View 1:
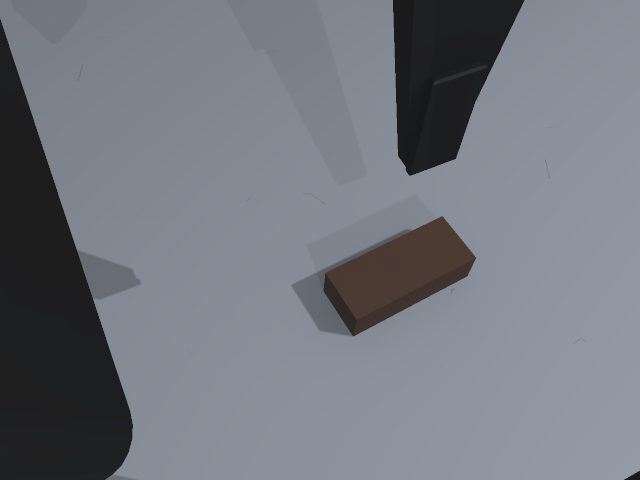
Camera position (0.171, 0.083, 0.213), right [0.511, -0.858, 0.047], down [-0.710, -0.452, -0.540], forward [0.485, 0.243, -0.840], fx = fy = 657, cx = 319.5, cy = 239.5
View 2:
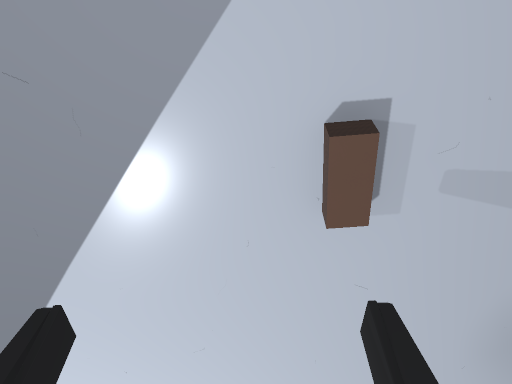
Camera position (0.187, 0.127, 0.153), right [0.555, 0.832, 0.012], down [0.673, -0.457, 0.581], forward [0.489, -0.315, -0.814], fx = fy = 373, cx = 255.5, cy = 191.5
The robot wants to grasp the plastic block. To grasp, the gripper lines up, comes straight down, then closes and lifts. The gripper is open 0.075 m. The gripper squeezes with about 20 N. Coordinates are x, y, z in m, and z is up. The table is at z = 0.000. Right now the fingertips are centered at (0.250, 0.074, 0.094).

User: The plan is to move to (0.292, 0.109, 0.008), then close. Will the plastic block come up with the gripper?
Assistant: Yes
